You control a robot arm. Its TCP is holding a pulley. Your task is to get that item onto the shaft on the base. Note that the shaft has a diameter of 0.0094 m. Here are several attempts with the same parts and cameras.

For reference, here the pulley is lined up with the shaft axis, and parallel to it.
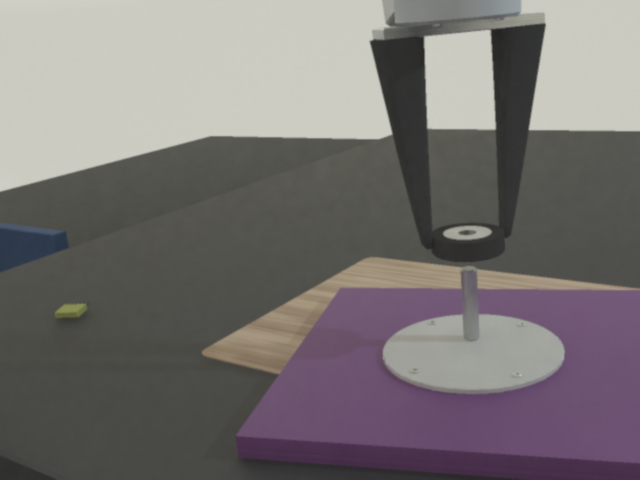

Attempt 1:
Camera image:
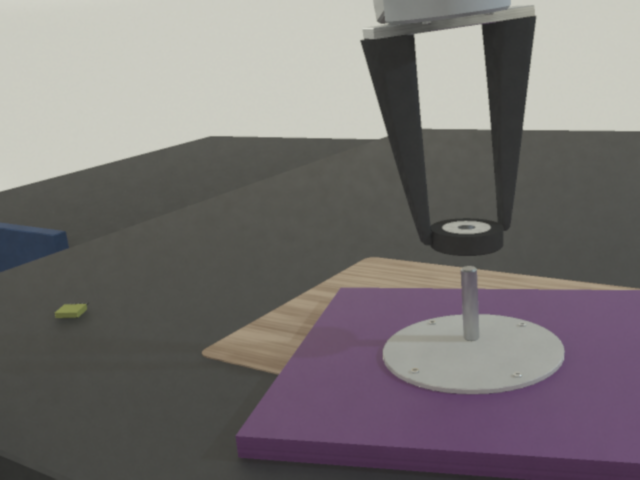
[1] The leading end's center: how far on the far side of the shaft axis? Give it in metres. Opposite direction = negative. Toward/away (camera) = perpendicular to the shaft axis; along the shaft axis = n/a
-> 0.0018
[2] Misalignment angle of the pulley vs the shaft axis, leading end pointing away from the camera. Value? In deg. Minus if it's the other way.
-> -1
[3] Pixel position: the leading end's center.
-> [466, 245]
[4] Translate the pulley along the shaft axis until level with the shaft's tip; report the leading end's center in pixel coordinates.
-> [467, 267]
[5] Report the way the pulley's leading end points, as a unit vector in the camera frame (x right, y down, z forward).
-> [0.05, 0.96, 0.27]
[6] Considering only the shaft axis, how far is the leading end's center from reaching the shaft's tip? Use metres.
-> 0.0131 m

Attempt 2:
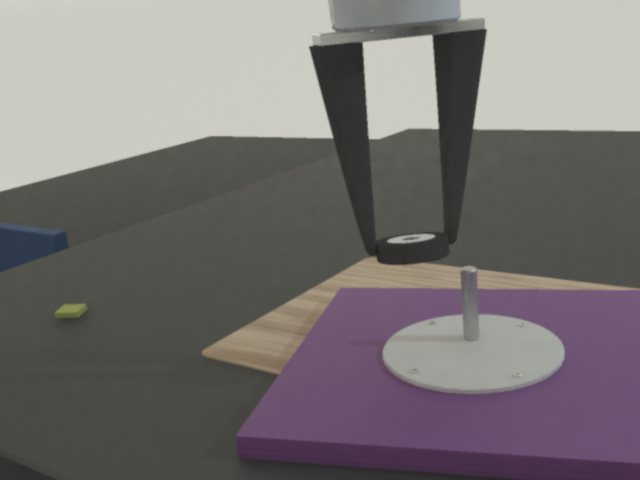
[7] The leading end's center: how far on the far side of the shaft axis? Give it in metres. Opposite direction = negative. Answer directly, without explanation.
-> -0.0089
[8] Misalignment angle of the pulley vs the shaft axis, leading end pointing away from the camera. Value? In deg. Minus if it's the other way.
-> -8
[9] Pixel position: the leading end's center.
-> [413, 257]
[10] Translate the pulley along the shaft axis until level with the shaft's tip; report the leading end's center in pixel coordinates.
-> [414, 275]
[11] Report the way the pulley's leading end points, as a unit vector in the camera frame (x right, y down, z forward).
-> [0.12, 0.98, 0.14]
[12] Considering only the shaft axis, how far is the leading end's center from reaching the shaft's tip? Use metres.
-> 0.0109 m

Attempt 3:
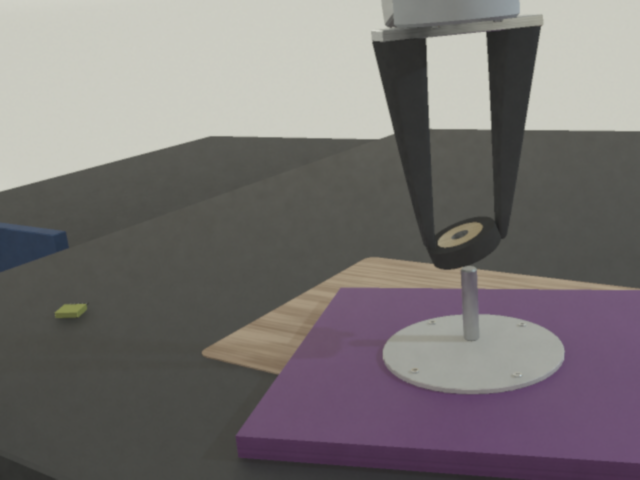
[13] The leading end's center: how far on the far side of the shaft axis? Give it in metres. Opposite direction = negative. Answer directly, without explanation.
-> 0.0014
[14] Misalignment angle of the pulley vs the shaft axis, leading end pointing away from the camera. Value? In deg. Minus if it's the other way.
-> 6
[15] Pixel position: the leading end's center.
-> [467, 251]
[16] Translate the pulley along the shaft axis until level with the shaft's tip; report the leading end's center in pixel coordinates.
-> [467, 267]
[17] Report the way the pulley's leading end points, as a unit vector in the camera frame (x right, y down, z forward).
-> [0.43, 0.85, 0.30]
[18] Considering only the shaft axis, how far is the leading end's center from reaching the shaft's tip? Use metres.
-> 0.0099 m
